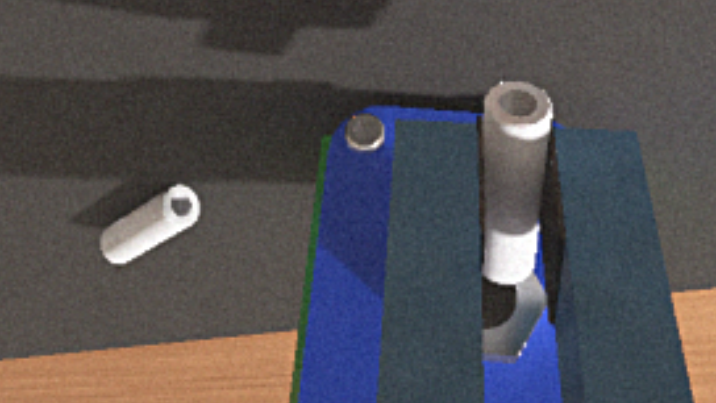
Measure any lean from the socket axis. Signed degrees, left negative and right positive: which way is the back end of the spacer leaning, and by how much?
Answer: -5.6°
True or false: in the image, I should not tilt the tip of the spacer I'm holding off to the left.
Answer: False
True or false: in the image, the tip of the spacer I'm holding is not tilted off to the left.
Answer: True
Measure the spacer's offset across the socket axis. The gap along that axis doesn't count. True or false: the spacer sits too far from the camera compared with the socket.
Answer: True
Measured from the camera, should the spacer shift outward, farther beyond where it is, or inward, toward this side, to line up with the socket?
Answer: Inward
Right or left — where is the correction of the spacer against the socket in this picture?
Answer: Left
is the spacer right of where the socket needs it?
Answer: yes
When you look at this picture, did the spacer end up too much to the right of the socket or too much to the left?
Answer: right
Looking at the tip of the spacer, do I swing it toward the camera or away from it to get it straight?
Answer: Away
